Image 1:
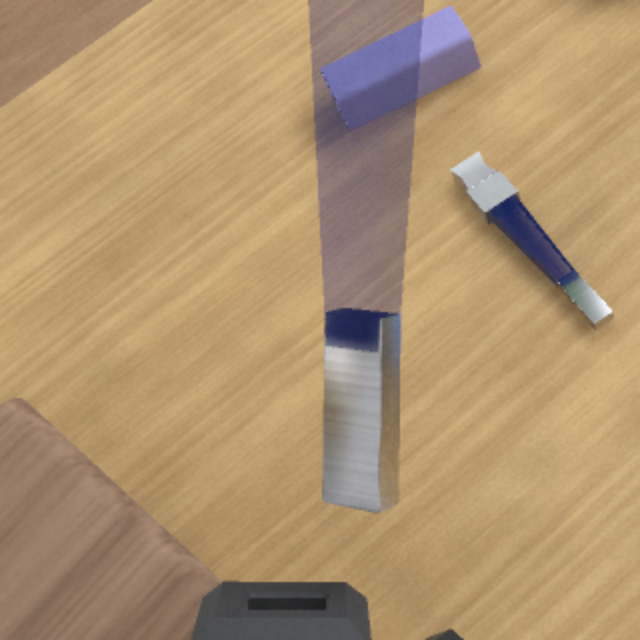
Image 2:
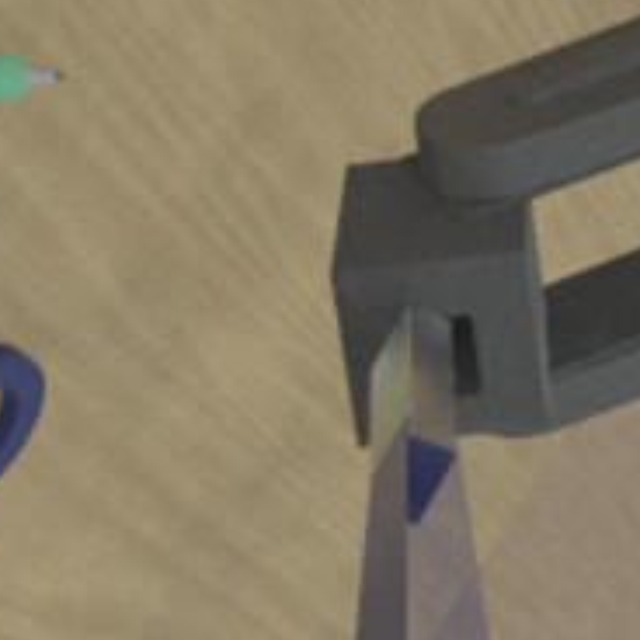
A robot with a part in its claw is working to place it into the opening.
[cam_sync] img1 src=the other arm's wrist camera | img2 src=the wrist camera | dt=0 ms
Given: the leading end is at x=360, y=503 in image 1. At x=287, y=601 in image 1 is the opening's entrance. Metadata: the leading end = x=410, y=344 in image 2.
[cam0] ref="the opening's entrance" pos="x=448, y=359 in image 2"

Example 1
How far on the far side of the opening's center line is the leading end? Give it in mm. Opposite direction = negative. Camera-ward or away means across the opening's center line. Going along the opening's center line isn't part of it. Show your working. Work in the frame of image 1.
Image 1: leading end at x=360, y=503, opening at x=287, y=601
Image 2: leading end at x=410, y=344, opening at x=448, y=359
Let g be the gap along the axis, d the offset away from image 1's camera, and s the offset to the right in image 1
s ≈ 6.6 mm
In image 1 it looks 8.2 mm out along the axis: 0.96 g + 0.28 d - 0.01 s = 8.2
In image 2 it looks -2.8 mm across the axis (right is positive): -0.98 d - 0.17 s = -2.8
Solving: g = 8.1 mm, d = 1.7 mm
Final answer: +1.7

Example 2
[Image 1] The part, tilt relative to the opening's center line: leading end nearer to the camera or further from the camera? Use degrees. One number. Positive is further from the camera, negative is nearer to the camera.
+3

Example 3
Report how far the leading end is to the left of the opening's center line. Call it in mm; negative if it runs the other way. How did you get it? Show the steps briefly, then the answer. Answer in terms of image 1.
Leading end at x=360, y=503, opening at x=287, y=601
Gap along the axis ≈ 8.1 mm
Pushed straight in, it lands at x=360, y=595
Its miss has a component of 73.3 px to the right
Scale that way ≈ 11.16 px/mm
Offset = 73.3 / 11.16 = 6.6 mm
Final answer: -6.6

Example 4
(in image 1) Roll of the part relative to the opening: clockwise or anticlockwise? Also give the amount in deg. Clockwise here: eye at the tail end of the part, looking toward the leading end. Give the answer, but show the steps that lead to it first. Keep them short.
Across its leading end, its midline runs from x=332, y=497 to x=389, y=509
Matched to the opening, that would run from x=326, y=503 to x=394, y=504
So it's rolled about 34° clockwise
Final answer: Clockwise, 34°
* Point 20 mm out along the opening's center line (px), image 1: x=287, y=372
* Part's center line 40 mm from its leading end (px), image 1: x=365, y=62
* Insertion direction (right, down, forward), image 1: [0.00, 1.00, -0.09]
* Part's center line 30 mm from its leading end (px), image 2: x=417, y=601
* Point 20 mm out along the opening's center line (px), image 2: x=439, y=518
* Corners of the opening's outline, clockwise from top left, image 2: x=414, y=323, x=470, y=316, x=482, y=396, x=426, y=402
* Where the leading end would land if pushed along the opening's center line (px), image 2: x=415, y=287
